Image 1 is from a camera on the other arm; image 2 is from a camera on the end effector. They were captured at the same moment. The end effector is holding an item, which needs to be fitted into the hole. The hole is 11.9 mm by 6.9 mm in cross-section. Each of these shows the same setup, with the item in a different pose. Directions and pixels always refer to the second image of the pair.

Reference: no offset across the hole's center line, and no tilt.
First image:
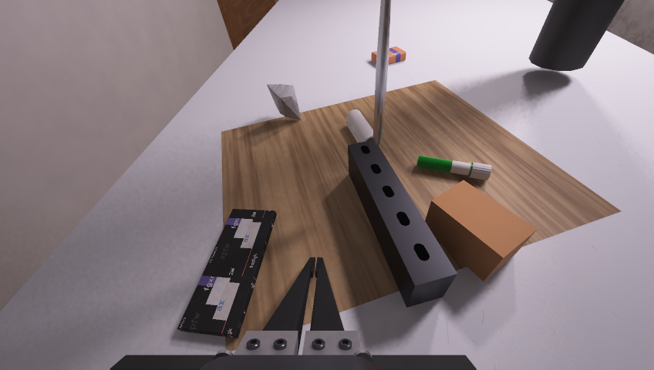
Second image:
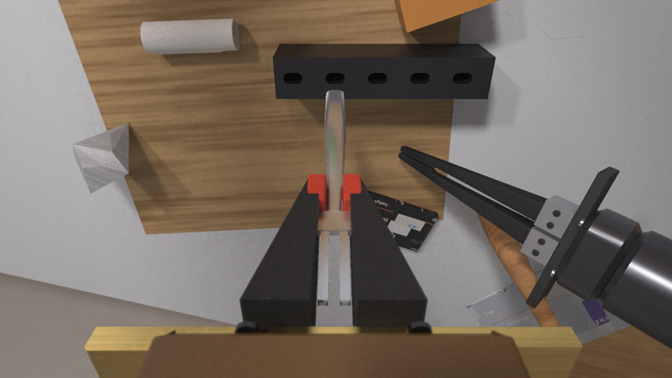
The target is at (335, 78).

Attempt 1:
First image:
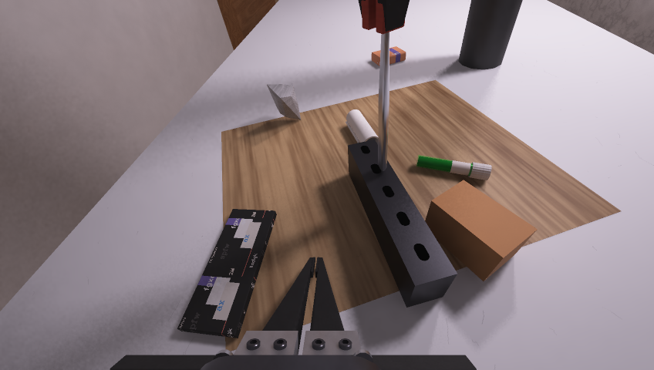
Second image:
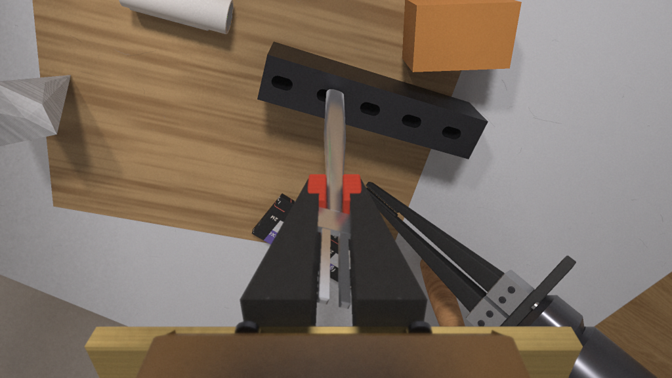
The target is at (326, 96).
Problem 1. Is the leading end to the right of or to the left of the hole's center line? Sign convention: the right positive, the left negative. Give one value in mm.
4.8

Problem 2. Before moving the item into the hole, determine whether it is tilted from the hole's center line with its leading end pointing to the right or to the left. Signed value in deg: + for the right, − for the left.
2

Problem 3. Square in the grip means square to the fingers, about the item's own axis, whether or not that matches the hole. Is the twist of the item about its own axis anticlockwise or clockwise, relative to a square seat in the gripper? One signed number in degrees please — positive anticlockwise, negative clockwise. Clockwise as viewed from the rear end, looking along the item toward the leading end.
-16

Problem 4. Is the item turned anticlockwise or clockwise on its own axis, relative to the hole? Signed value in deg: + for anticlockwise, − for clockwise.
1

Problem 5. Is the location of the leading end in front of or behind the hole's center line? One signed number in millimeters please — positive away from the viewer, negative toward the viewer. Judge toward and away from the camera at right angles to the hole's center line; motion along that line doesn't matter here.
-2.4

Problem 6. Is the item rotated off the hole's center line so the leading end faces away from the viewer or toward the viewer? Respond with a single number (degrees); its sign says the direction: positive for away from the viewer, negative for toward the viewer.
-1

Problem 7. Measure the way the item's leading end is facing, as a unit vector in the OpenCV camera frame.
[0.00, -0.52, 0.85]

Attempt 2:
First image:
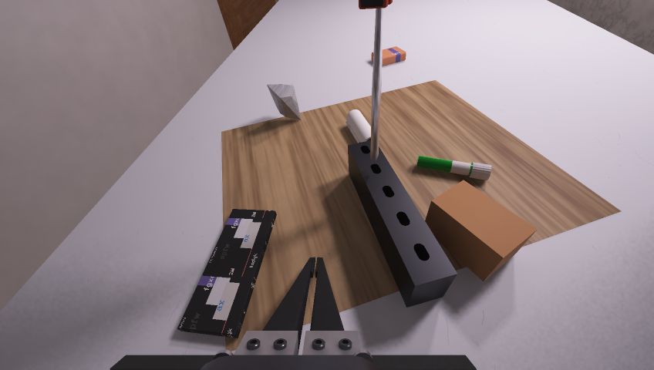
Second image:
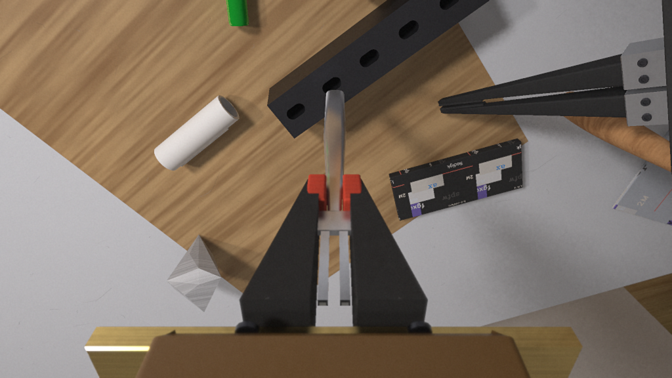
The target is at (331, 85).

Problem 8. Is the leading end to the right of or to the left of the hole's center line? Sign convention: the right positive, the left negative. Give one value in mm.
0.5

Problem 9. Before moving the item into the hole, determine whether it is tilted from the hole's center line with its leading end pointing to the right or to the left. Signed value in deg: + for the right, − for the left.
6

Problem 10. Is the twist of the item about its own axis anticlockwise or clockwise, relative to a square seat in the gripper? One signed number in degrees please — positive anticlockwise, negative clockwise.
0

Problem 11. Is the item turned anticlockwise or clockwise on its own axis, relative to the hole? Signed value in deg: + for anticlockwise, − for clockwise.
-35

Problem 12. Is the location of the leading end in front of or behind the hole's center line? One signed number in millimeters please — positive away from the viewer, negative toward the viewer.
1.6

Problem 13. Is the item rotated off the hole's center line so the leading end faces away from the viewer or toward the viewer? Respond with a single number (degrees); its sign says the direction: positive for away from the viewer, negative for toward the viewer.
0

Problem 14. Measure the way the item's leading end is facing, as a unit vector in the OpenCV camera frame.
[0.00, -0.52, 0.85]

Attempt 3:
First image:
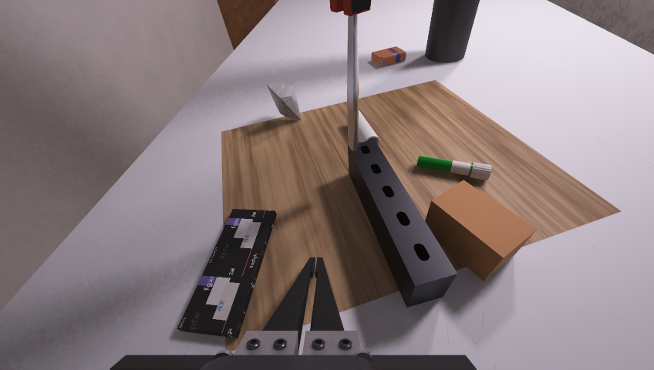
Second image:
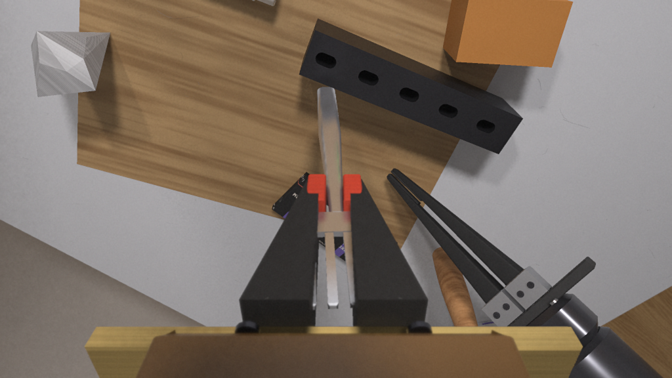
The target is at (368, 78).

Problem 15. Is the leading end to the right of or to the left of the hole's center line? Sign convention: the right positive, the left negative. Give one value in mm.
-24.3

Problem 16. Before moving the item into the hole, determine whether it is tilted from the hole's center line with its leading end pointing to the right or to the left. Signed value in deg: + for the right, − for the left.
-3

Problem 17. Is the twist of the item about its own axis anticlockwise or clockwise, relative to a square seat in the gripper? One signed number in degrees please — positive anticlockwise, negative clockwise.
0

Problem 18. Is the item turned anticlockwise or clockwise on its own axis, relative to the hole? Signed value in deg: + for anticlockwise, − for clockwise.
22

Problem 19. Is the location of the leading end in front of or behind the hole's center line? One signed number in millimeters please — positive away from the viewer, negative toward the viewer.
1.8

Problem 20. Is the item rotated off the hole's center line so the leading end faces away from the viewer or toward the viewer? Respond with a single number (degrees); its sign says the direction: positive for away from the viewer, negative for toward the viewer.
-1

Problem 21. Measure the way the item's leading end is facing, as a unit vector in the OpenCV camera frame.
[-0.05, -0.54, 0.84]
